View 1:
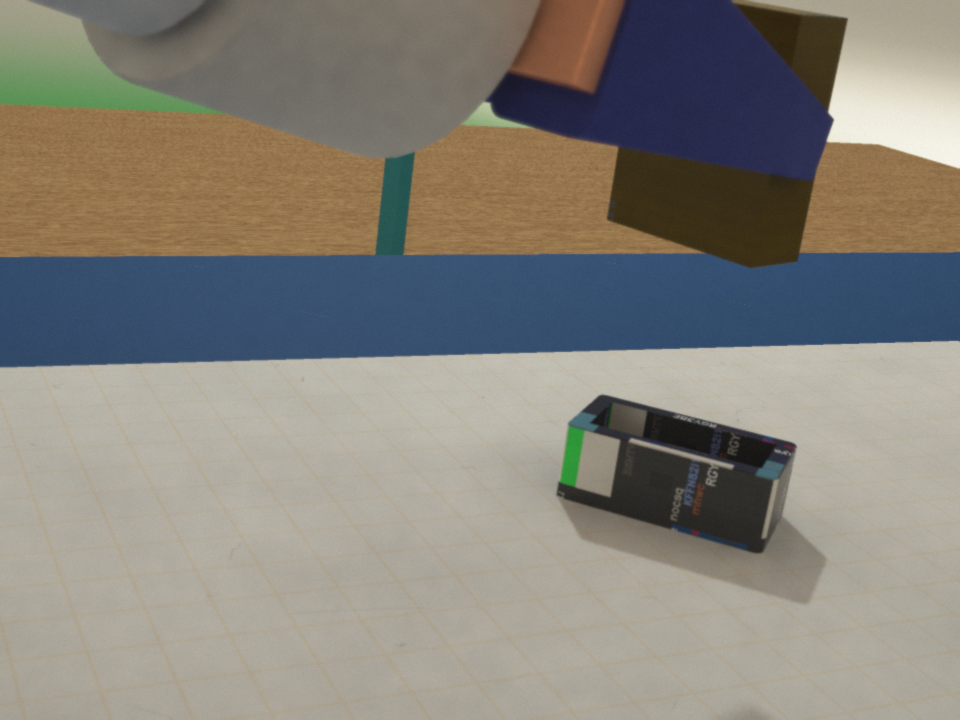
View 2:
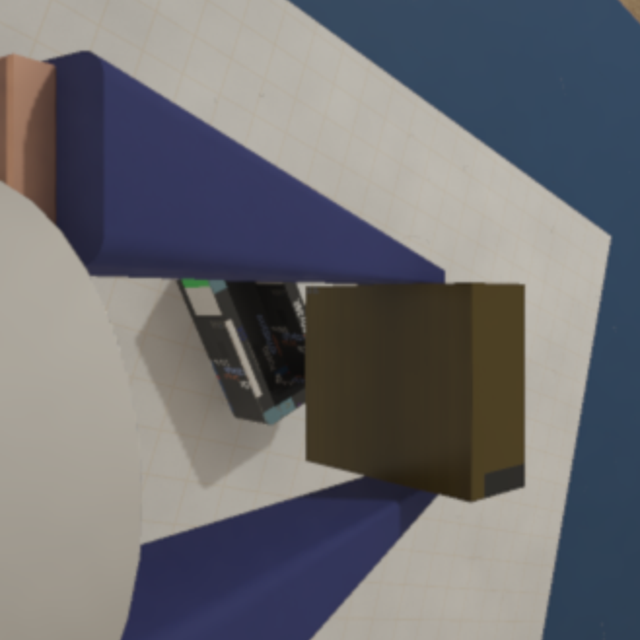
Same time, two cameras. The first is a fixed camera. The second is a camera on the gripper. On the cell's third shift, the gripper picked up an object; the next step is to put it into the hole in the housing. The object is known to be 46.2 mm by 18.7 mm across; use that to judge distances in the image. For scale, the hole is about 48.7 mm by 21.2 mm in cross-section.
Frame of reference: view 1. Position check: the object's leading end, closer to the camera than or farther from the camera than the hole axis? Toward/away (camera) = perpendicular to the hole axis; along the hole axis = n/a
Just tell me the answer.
closer
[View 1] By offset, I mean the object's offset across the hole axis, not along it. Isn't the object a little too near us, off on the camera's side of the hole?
Yes
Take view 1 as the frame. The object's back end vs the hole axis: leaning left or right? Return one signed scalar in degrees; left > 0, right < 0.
0
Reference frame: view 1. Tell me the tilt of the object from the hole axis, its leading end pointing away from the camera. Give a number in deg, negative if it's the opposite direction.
0
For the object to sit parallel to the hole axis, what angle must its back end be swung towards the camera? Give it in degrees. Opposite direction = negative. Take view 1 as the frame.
0
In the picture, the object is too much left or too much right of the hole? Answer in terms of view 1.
Too much left
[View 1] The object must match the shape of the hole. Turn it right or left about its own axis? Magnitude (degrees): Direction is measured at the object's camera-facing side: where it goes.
25 degrees right
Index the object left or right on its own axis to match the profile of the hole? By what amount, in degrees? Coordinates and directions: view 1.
25 degrees right
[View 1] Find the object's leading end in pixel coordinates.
(699, 240)
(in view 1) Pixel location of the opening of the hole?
(683, 433)
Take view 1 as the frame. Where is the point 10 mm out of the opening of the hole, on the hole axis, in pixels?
(689, 400)
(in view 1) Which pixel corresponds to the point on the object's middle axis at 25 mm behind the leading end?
(717, 141)
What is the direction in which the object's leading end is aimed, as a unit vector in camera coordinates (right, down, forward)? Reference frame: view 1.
[-0.13, 0.94, 0.32]
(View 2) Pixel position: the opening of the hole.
(274, 331)
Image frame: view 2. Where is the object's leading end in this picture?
(333, 371)
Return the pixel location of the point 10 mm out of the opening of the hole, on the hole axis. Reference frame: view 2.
(291, 332)
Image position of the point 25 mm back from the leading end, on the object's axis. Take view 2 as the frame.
(395, 377)
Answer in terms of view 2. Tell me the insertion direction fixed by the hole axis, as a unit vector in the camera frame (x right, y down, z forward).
[-0.72, 0.00, 0.70]
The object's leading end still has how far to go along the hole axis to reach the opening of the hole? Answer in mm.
59.3 mm
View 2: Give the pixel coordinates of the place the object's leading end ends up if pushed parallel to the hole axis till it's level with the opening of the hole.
(221, 359)
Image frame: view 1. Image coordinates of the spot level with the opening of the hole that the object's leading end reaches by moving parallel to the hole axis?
(659, 458)
